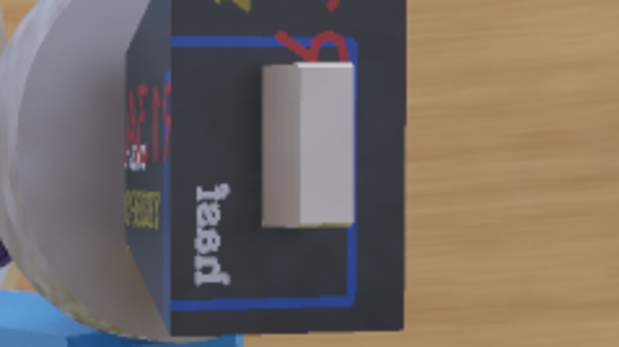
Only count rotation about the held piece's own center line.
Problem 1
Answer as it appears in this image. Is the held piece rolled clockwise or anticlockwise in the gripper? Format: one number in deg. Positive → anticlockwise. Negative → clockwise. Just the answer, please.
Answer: -5
